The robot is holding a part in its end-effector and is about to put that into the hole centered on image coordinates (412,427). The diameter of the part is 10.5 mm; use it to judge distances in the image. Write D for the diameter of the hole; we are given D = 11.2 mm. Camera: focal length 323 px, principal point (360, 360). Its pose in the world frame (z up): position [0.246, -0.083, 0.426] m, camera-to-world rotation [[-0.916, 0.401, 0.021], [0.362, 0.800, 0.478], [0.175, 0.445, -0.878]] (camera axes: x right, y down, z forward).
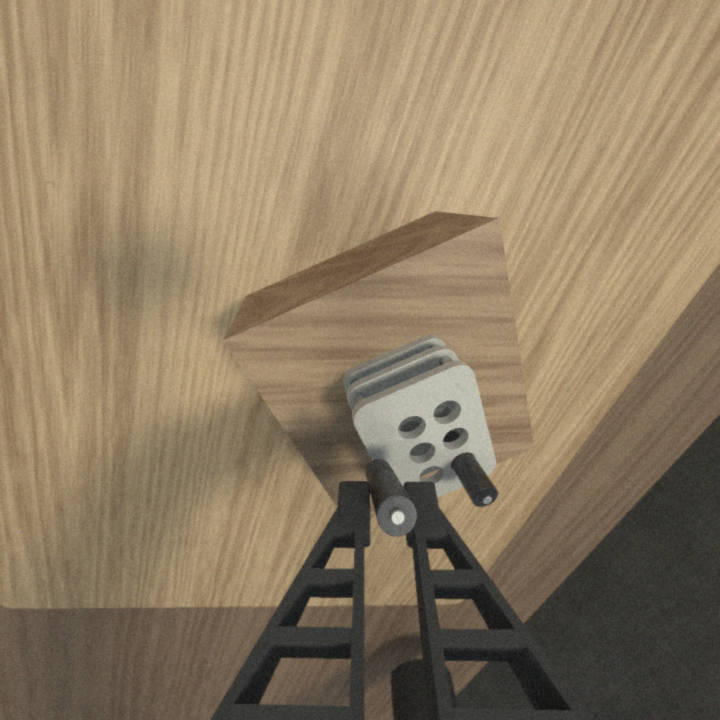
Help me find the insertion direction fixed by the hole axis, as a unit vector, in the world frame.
[0.00, 0.00, -1.00]
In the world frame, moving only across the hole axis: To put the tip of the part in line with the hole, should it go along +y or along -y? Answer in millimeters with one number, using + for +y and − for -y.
-11
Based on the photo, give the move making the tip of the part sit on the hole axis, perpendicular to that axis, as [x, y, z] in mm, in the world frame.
[-18.9, -10.7, 0.0]
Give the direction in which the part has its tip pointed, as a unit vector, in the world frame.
[0.10, 0.53, -0.84]
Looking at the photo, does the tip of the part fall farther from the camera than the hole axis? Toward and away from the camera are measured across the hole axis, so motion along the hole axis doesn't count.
yes
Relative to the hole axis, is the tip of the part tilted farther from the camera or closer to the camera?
farther
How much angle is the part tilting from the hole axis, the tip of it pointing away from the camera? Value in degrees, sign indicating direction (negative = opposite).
33
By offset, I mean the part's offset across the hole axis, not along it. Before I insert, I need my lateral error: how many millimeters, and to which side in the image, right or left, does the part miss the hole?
18 mm, left
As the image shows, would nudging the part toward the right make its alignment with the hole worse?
No
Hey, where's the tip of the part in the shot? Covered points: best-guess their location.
(378, 472)
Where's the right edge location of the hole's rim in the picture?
(425, 422)
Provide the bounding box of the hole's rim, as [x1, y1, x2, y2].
[398, 415, 425, 439]
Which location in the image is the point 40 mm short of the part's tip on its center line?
(394, 510)
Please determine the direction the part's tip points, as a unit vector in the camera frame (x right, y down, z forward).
[-0.05, 0.09, 0.99]
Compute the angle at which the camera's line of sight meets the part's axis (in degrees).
15 degrees
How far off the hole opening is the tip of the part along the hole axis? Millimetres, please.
4 mm
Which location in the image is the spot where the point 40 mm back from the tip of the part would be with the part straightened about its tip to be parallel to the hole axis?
(410, 578)
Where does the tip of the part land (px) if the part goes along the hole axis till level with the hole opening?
(376, 464)
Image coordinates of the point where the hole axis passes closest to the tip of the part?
(415, 434)
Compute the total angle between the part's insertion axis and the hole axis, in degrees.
33 degrees
